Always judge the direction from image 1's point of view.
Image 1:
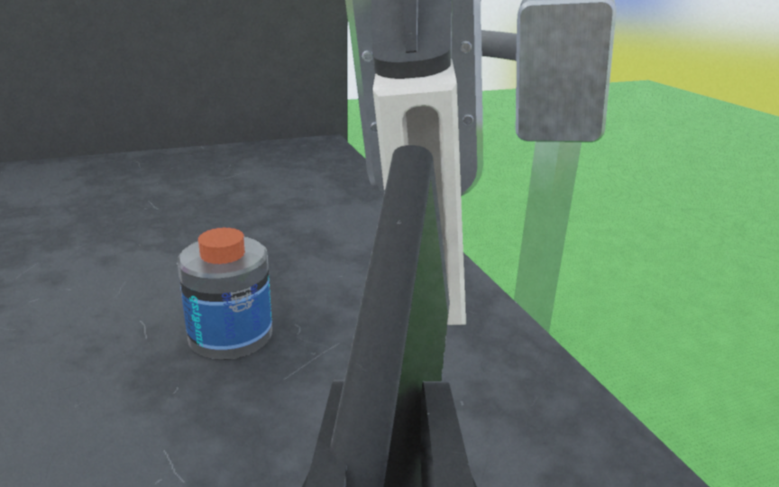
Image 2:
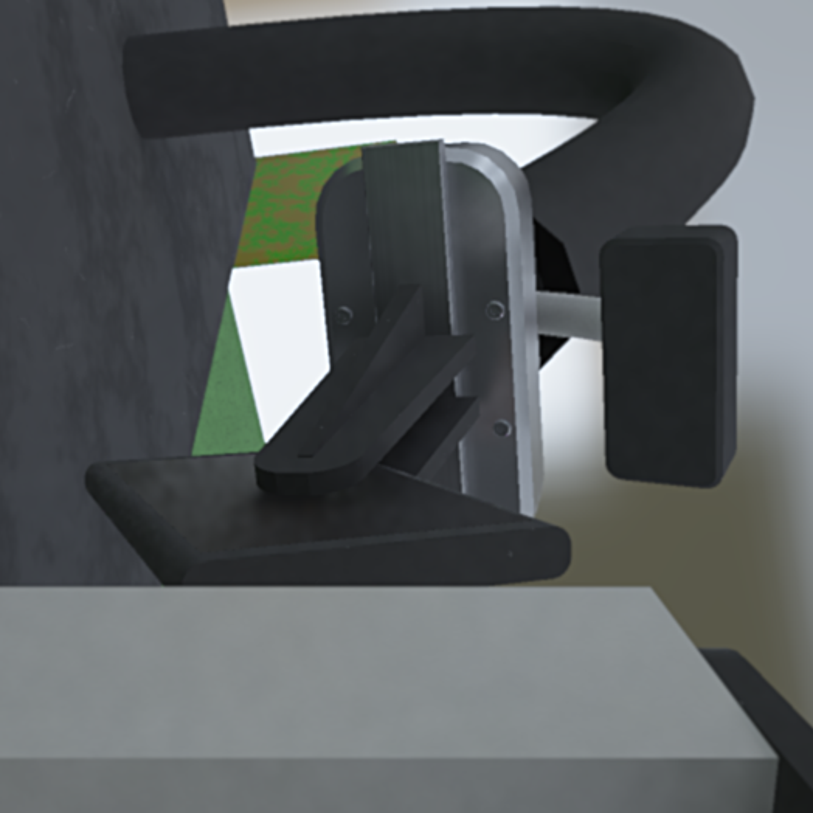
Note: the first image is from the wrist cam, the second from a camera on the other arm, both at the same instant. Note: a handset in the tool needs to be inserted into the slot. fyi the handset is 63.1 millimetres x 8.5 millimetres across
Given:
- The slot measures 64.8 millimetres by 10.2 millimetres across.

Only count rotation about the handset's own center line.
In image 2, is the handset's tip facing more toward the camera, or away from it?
toward
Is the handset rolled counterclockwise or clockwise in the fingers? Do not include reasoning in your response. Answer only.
counterclockwise
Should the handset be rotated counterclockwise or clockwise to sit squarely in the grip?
clockwise
